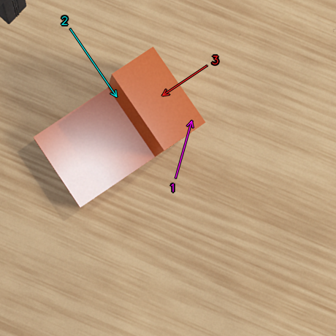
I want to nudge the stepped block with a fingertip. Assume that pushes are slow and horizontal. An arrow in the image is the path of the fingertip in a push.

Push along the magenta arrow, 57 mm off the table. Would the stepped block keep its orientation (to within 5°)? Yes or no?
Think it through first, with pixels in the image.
The push goes from [175, 177] to [191, 121].
In the image, it goes mostly up.
The center of mass is at [132, 120]. Projected to the push's height, it's at [136, 114].
The push's line passes right of the center of mass.
Pushing up, right of the center of mass, turns it counterclockwise.
Answer: No
